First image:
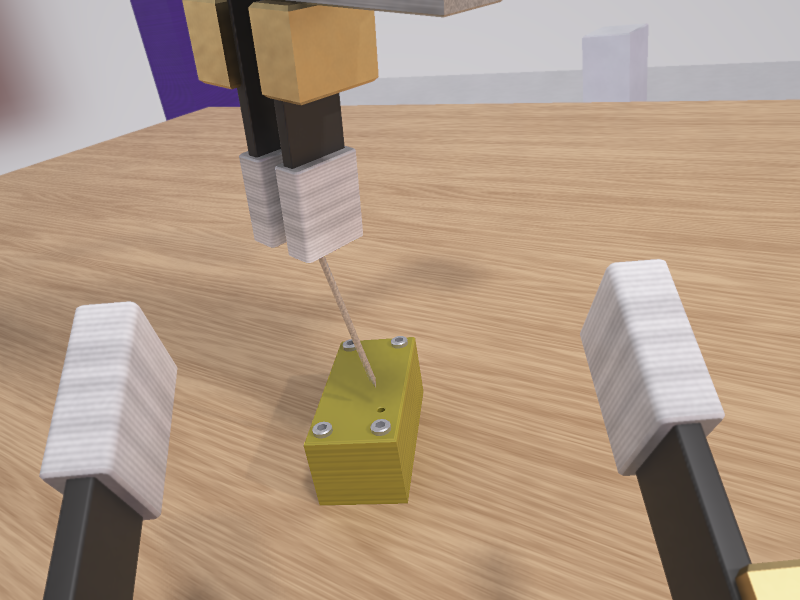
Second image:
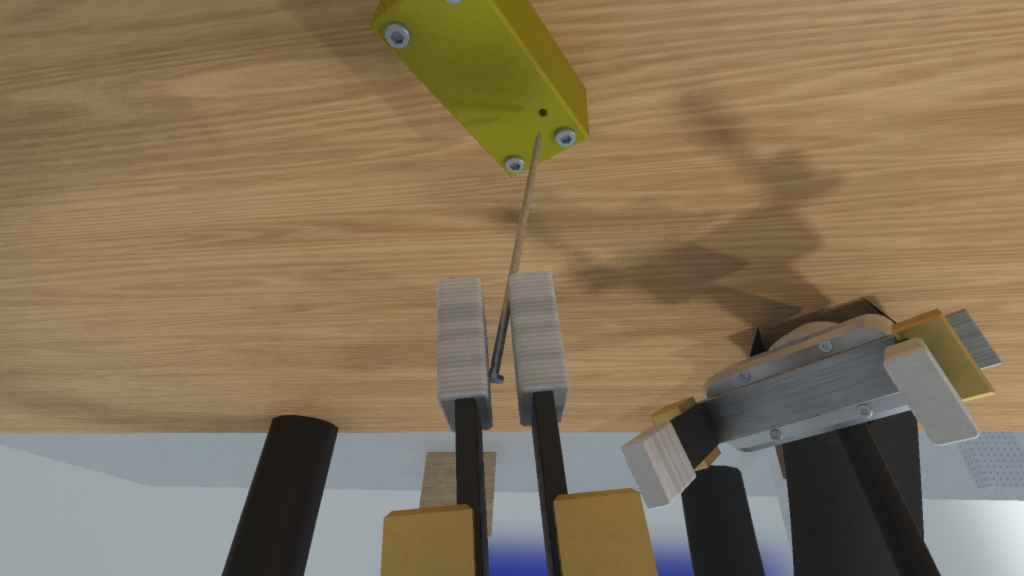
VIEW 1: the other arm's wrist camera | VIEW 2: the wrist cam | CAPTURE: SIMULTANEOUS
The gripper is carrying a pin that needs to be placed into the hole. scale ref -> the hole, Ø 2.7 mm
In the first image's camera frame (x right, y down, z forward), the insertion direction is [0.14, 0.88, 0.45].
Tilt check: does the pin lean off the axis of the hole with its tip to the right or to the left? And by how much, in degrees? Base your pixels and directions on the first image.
right, 10 degrees
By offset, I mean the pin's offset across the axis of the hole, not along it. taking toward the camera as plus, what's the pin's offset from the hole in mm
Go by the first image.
-1 mm
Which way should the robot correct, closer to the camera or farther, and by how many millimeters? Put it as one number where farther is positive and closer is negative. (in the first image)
-1 mm
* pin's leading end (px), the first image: (375, 387)
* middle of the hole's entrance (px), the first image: (381, 409)
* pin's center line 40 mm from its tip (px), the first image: (332, 284)
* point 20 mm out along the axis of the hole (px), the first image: (371, 359)
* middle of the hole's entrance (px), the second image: (542, 113)
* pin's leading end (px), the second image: (540, 131)
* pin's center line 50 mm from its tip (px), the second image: (511, 282)
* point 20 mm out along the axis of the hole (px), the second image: (542, 158)
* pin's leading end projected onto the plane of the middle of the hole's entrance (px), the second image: (540, 112)
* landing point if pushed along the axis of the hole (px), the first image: (379, 408)
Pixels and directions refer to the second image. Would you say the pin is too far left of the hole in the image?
Yes
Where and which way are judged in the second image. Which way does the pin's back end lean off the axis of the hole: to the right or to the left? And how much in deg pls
left, 7 degrees
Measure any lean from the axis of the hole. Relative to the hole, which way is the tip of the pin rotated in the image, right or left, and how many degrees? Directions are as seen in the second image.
Right, 7 degrees
